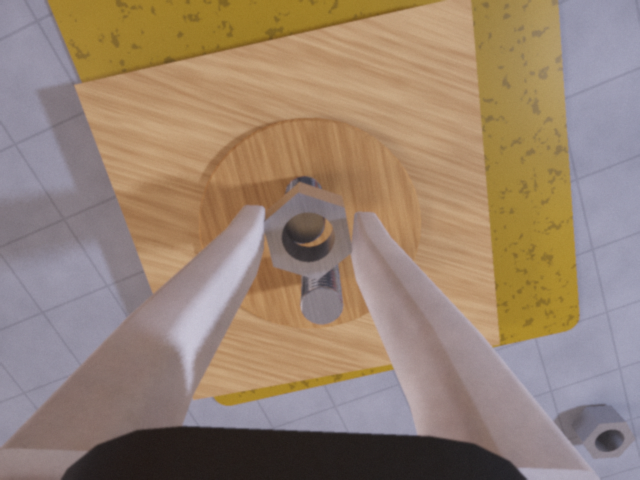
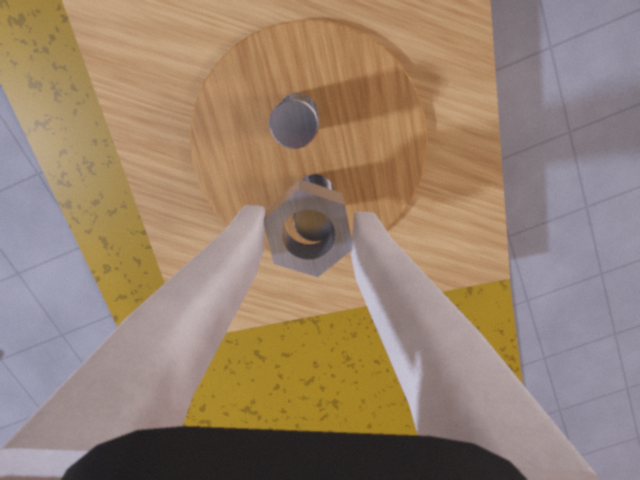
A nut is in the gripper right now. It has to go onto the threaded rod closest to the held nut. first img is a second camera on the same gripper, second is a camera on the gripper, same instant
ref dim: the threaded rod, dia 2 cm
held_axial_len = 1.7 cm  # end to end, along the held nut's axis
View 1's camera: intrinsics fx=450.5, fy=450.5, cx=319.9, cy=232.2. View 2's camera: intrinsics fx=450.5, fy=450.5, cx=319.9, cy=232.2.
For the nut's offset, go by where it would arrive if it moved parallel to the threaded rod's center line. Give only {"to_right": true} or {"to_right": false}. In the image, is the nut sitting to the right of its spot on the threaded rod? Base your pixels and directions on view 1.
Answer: {"to_right": true}
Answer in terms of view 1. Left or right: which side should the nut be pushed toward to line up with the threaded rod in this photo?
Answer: left
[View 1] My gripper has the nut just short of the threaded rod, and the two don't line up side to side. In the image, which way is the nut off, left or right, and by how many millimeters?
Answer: Right, 2.8 mm
